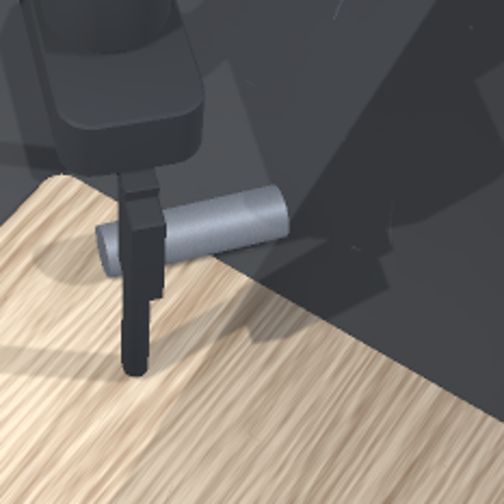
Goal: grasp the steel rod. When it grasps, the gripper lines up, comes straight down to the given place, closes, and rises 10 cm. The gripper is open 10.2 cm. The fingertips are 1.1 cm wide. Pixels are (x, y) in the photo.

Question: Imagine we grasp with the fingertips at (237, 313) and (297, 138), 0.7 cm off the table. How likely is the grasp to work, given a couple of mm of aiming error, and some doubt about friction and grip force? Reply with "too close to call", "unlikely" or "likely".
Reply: too close to call
